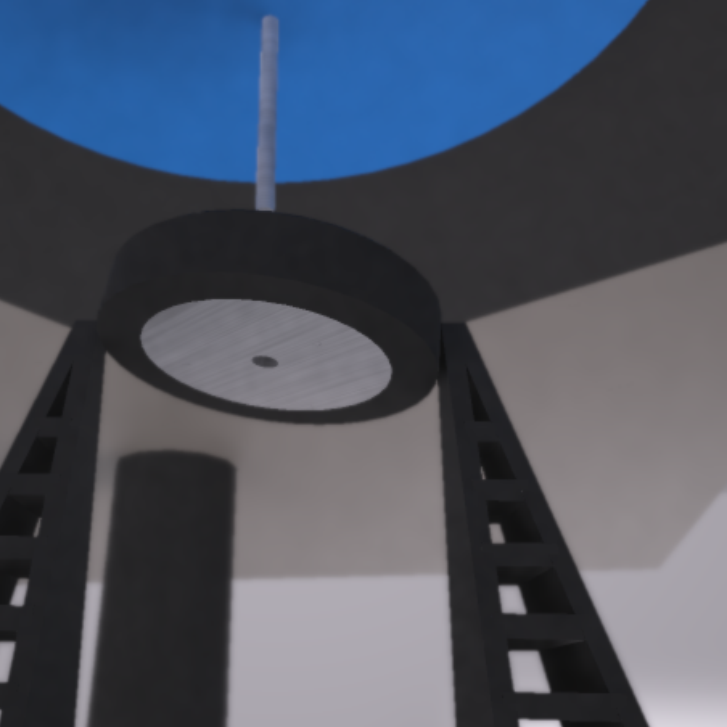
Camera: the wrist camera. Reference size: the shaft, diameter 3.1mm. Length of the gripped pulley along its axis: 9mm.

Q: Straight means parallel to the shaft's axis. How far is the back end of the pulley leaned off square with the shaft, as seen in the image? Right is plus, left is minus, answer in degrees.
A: -7°
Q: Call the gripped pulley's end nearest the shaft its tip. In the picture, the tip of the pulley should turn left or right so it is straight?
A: left
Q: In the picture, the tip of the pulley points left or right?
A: right
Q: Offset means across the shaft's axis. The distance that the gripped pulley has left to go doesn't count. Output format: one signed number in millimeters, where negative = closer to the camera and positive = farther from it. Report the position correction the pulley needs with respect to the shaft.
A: 5
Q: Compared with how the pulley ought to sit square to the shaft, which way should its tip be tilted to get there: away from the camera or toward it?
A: Toward it
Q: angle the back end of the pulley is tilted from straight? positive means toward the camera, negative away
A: +2°
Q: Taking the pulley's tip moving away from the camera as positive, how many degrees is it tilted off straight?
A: 2°
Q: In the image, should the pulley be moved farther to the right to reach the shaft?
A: No
